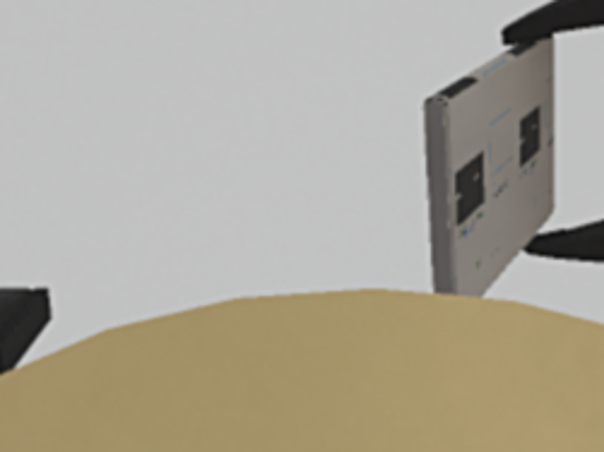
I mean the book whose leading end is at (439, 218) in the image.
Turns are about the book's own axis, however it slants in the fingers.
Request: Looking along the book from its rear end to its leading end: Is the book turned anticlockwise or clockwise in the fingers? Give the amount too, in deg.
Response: Anticlockwise, 4°

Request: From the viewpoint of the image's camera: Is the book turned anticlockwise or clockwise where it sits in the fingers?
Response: Clockwise
